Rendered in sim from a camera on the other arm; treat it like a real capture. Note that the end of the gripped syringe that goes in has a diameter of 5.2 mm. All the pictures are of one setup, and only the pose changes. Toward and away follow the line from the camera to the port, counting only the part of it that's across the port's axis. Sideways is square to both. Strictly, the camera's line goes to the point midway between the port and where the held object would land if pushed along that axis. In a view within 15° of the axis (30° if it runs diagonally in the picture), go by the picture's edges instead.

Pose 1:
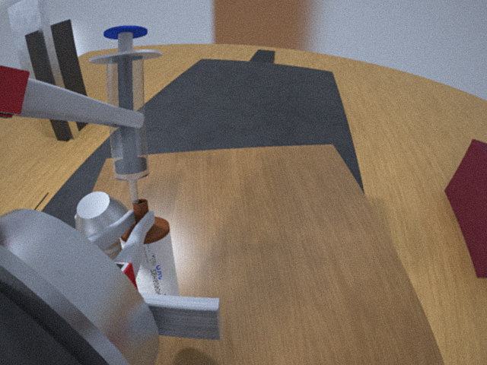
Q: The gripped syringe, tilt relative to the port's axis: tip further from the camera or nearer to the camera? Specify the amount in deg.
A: 0°
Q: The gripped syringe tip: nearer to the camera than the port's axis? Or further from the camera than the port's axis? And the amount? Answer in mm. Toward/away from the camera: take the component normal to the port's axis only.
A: Nearer, 2 mm
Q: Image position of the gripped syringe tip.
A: [135, 202]
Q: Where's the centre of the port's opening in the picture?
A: [139, 201]
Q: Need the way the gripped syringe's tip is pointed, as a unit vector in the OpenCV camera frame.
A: [0.00, 0.95, 0.30]

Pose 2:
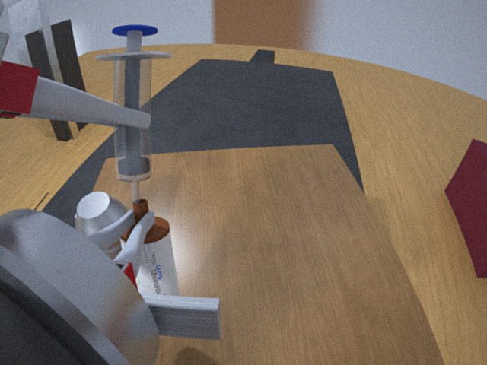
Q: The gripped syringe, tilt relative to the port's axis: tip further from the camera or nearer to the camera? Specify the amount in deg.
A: Further, 4°
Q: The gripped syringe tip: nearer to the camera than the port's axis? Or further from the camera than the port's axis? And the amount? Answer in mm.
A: Nearer, 1 mm
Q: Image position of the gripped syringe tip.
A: [137, 201]
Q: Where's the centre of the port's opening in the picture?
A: [139, 201]
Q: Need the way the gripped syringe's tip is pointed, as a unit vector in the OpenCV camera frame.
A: [-0.07, 0.94, 0.34]

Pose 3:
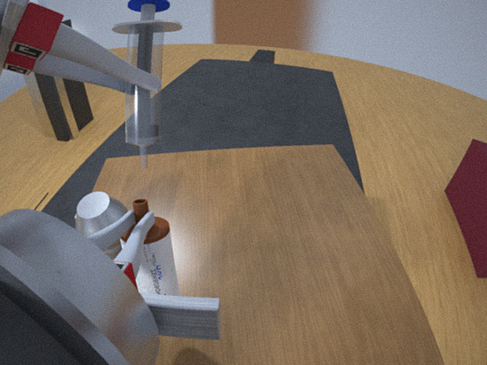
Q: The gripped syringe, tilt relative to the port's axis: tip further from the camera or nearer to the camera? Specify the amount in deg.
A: Further, 1°
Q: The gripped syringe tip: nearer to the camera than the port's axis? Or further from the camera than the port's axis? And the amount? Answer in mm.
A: Further, 3 mm
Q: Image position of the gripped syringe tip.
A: [144, 168]
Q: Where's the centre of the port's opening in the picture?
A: [139, 201]
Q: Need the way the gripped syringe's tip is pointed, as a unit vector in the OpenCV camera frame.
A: [-0.05, 0.95, 0.30]
